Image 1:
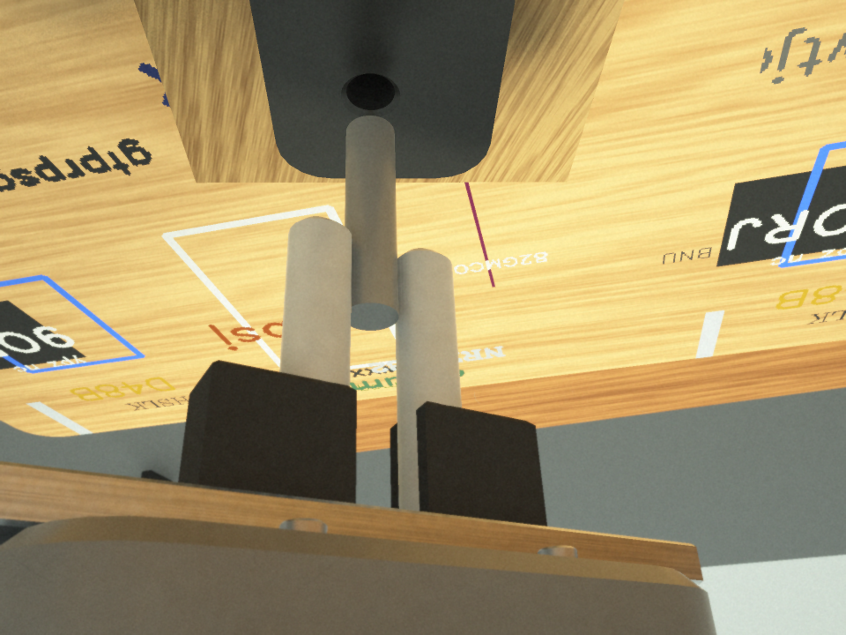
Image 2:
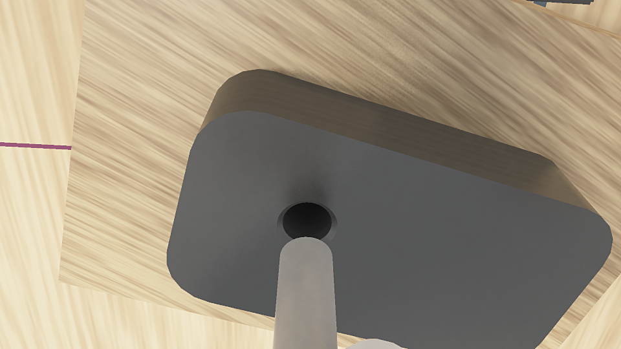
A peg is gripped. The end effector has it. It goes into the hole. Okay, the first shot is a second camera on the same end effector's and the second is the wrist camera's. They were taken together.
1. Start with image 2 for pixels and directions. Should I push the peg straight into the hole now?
Yes. It's lined up and straight, so guide it straight in.
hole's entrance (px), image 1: [370, 96]
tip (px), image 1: [370, 133]
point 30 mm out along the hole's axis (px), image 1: [371, 222]
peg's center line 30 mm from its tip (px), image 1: [370, 268]
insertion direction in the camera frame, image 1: [-0.04, -0.87, 0.50]
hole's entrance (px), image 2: [307, 226]
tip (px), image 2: [306, 257]
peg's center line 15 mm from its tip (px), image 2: [305, 325]
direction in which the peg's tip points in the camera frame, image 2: [0.00, -0.50, 0.87]
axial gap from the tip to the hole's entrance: 9.3 mm
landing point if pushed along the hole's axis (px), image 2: [306, 225]
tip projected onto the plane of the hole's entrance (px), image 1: [370, 96]
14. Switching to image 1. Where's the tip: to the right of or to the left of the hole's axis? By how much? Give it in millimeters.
left, 0.1 mm
